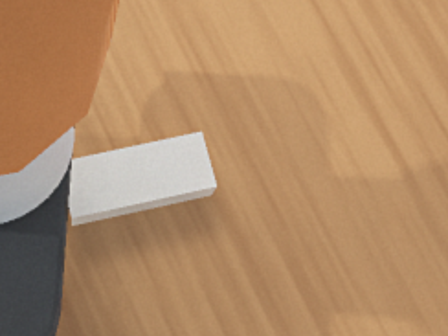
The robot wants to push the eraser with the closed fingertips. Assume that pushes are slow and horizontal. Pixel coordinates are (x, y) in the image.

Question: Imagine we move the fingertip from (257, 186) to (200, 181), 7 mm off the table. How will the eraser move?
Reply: It slides along with almost no turn.

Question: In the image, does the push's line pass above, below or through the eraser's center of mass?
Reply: Through it

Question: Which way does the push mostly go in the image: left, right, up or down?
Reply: left
